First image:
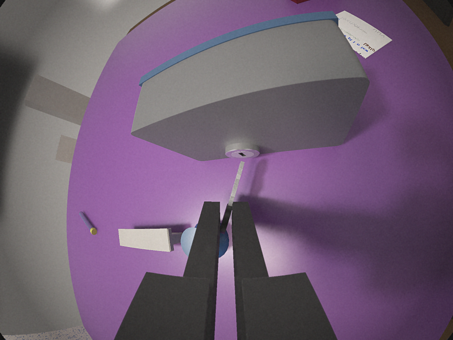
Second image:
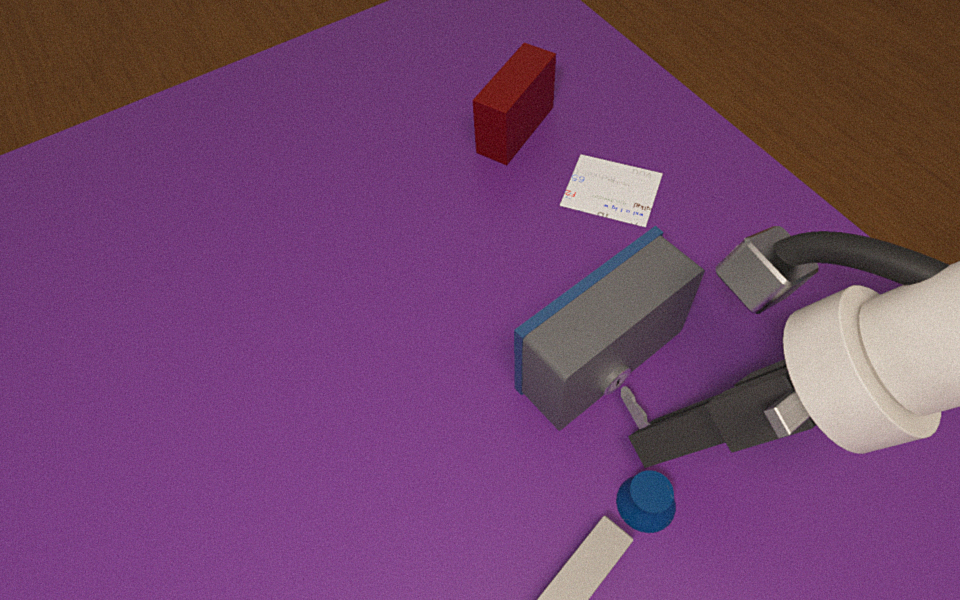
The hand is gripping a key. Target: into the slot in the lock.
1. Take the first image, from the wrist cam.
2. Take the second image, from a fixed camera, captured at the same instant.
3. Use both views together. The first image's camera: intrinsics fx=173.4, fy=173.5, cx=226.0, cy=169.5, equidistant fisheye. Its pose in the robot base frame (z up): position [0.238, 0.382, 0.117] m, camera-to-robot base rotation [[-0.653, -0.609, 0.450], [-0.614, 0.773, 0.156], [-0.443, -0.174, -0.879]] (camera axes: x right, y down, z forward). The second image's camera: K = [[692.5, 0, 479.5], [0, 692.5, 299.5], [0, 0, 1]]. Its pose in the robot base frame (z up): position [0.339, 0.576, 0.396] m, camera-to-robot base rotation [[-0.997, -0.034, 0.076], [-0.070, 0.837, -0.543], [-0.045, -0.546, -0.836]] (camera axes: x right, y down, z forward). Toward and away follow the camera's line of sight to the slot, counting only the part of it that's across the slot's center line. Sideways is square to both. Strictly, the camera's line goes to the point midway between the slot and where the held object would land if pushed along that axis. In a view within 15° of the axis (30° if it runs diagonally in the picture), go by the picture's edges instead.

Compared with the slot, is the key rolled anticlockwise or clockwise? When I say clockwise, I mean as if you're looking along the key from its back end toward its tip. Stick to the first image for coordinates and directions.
Clockwise

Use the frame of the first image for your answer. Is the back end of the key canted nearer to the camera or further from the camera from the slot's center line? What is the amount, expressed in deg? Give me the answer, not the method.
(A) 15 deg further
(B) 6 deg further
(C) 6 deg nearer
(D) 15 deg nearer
B

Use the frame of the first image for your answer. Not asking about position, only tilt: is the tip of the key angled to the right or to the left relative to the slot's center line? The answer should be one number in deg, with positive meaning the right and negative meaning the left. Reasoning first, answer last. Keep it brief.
Tip at x=242, y=161
30 mm back along its center line: x=229, y=207
If it were straight, that would be at x=243, y=210
The difference has a component of 14.2 px to the left
At about 1.62 px/mm, that's 14.2 / 1.62 = 8.8 mm
Its back end leans asin(8.8 / 30) = 17° that way, so its tip points to the right
So: 17

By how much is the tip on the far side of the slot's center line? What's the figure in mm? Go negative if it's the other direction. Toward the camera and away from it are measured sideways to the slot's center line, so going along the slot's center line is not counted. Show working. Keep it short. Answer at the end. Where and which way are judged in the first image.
The first image: tip at x=242, y=161, slot at x=242, y=154
The second image: tip at x=623, y=387, slot at x=617, y=382
Let g be the gap along the axis, d the offset away from the first image's camera, and s the offset to the right in the first image
s ≈ 0.0 mm
In the first image it looks 4.5 mm out along the axis: 0.96 g + 0.28 d = 4.5
In the second image it looks 0.0 mm across the axis (down is positive): 0.71 d - 0.71 s = 0.0
Solving: g = 4.7 mm, d = 0.0 mm
So: 0.0
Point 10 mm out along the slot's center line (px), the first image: x=242, y=170
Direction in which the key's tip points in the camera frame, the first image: [0.28, -0.96, 0.06]
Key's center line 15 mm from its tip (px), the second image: x=635, y=409
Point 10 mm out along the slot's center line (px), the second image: x=630, y=393
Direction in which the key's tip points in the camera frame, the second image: [-0.36, -0.76, 0.54]
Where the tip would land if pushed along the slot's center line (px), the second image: x=617, y=382
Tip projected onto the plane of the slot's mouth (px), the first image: x=242, y=154
